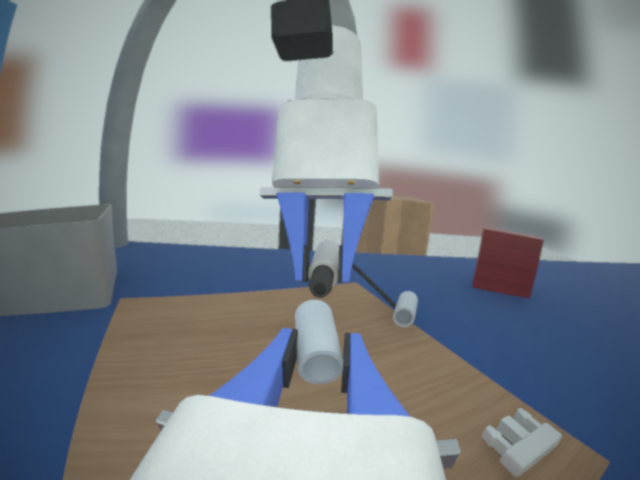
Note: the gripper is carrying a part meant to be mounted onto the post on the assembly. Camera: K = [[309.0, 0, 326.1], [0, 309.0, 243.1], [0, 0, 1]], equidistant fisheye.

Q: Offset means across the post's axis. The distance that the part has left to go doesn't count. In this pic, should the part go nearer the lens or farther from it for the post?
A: Nearer
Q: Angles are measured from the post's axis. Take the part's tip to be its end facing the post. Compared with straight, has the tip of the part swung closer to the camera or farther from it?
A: closer
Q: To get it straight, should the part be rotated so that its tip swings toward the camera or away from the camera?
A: Away from the camera
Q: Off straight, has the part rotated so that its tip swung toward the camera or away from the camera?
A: Toward the camera
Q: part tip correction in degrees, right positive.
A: 11.5
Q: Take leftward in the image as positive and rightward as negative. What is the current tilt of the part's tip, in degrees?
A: 11.5°
